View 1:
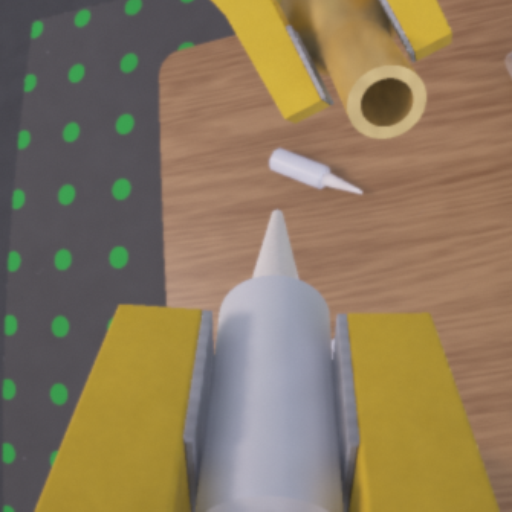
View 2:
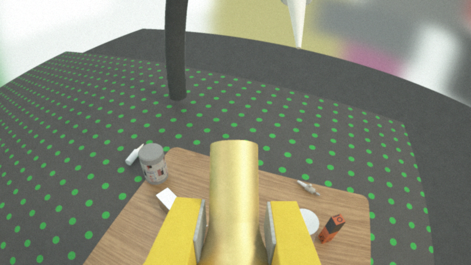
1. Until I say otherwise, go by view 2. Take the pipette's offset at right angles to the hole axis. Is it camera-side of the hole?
Yes.

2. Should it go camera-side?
No.

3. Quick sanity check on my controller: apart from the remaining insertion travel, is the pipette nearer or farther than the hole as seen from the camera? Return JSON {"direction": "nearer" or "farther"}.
{"direction": "nearer"}

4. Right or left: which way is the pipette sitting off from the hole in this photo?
right

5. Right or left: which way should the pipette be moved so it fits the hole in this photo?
left

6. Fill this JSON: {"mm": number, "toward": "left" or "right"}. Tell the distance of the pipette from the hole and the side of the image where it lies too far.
{"mm": 26, "toward": "right"}

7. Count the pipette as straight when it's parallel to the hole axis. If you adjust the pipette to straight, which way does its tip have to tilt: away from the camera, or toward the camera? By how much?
Toward the camera, 6 degrees

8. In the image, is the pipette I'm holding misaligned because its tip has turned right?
No

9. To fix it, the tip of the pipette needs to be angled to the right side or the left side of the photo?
It needs to be angled to the right side.
